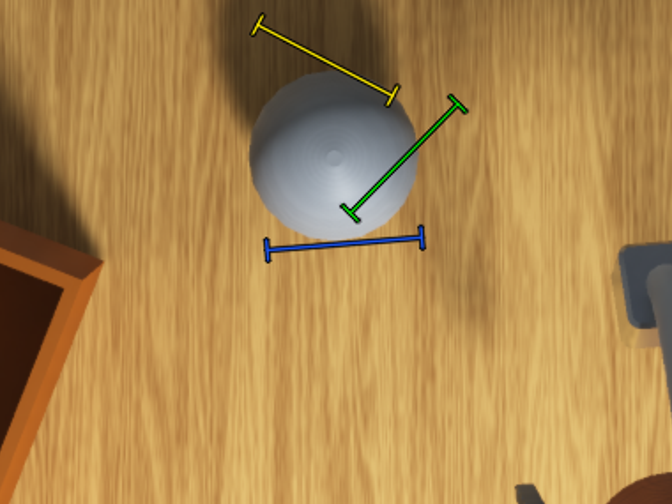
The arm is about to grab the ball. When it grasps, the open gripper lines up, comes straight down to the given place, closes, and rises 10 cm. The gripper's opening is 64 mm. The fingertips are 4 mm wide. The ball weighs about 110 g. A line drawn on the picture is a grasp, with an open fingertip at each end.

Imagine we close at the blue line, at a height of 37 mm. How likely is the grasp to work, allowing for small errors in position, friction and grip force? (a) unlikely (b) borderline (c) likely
a
